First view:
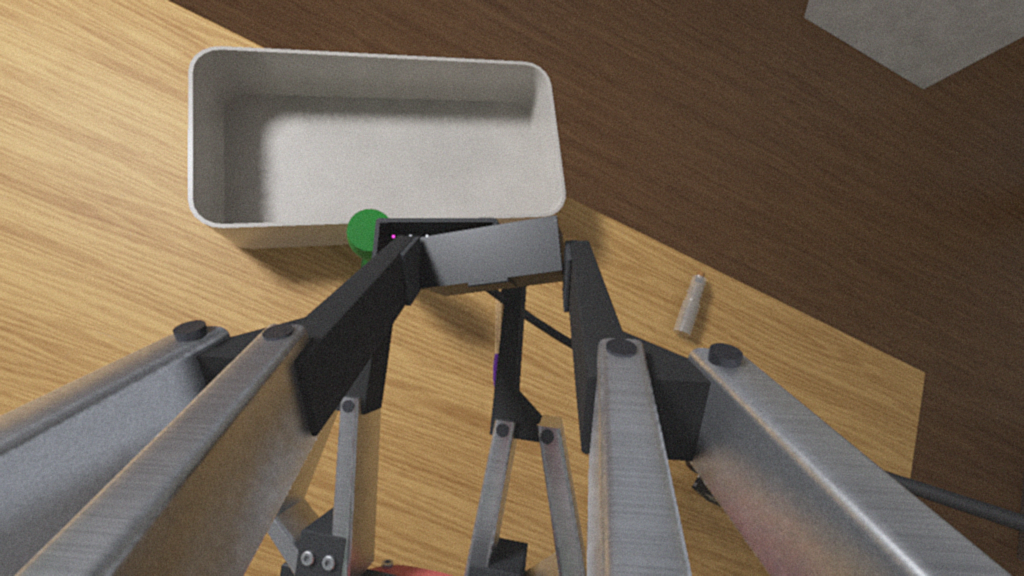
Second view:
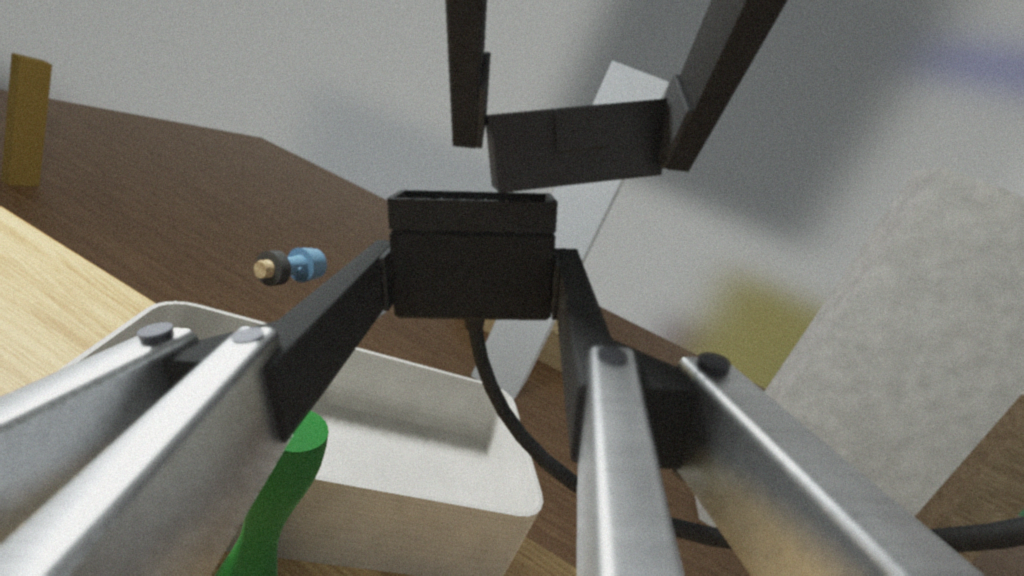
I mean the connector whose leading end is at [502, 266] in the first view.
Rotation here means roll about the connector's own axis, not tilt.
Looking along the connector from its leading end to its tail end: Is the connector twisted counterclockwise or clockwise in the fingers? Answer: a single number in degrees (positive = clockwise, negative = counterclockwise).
7
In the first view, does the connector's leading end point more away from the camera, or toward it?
Away
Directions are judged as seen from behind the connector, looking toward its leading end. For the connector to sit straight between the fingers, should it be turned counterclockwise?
No
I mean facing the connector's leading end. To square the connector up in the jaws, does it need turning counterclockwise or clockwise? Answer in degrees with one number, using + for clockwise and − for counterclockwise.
-7
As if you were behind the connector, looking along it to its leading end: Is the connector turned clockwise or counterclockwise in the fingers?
Counterclockwise
